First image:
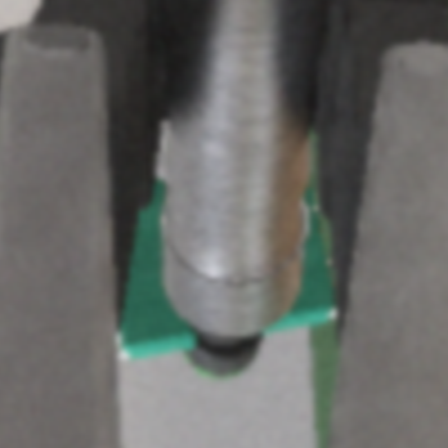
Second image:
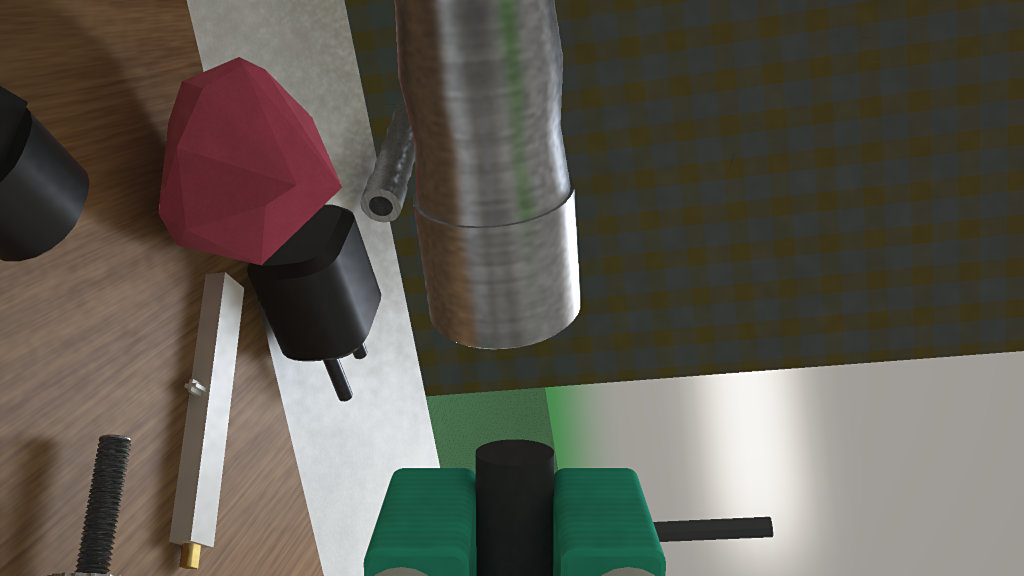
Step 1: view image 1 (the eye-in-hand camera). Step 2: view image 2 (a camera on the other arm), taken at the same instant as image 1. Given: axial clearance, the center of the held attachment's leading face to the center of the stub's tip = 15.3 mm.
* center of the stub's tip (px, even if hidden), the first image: (224, 300)
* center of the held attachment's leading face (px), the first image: (232, 275)
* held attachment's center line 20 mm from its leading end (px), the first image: (236, 183)
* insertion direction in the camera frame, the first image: [-0.07, 0.16, 0.99]
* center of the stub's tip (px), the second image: (514, 452)
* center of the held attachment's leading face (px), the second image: (505, 308)
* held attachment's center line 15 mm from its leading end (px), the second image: (491, 169)
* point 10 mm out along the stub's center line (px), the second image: (514, 357)
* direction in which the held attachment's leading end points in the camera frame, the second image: [0.08, 0.86, 0.50]
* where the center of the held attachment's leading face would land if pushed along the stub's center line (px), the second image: (505, 456)
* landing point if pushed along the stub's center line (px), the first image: (230, 288)
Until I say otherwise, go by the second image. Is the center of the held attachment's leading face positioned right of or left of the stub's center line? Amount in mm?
1 mm left
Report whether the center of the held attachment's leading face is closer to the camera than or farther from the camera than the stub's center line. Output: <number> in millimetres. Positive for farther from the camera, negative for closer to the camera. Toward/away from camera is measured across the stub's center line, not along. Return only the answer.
-1
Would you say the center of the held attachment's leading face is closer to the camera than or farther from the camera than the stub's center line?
closer
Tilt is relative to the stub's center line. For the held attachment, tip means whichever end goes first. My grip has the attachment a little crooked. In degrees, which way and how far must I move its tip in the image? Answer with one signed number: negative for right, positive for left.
5°
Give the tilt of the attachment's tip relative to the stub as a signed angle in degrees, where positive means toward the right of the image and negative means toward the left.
+5°
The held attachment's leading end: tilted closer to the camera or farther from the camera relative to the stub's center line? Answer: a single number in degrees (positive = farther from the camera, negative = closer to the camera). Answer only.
21
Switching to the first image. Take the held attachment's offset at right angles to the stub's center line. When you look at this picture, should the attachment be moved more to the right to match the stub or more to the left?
left
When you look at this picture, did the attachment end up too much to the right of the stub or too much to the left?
right
